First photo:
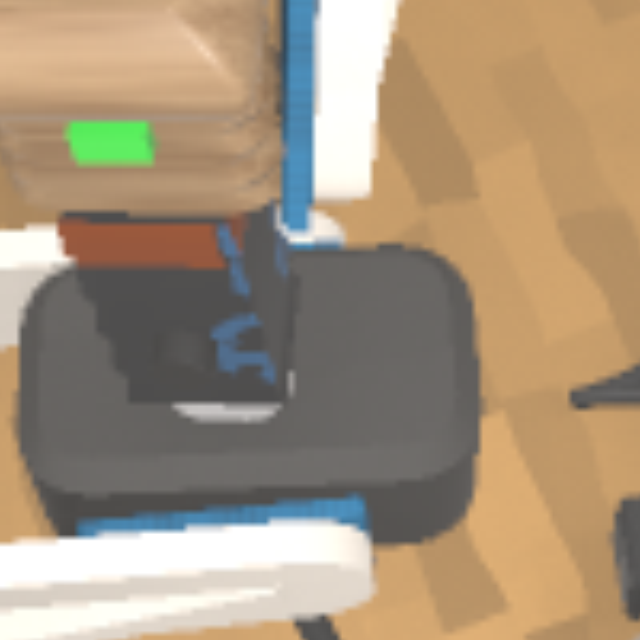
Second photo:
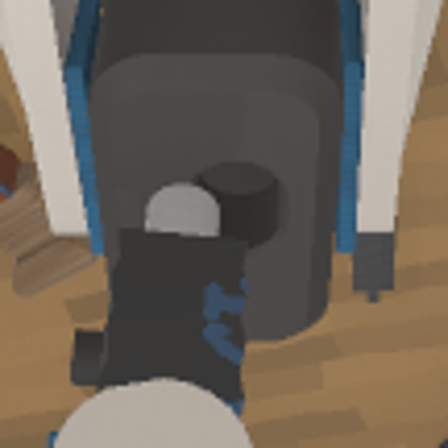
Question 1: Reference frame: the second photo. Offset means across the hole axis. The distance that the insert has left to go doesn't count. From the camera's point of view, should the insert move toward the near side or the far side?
Toward the near side.
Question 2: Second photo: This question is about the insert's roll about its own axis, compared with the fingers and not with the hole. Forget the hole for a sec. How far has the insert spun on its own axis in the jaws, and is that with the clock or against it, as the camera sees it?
8 degrees with the clock
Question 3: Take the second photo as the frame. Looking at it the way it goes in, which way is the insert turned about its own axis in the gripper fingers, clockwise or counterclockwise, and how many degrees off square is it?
8° clockwise
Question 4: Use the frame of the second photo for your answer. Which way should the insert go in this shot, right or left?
It should go right.
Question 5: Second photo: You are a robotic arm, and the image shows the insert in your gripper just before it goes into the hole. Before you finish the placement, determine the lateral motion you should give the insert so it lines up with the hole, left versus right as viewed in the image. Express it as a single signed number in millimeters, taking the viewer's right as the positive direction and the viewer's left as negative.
+5.1 mm
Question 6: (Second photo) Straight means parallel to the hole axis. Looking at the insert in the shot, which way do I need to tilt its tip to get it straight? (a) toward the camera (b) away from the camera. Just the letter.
a
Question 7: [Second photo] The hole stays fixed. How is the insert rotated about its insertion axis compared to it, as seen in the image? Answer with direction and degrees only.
clockwise 8 degrees
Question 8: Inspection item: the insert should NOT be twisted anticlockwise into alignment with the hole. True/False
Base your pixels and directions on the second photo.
False
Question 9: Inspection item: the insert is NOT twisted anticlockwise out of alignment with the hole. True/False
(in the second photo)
True
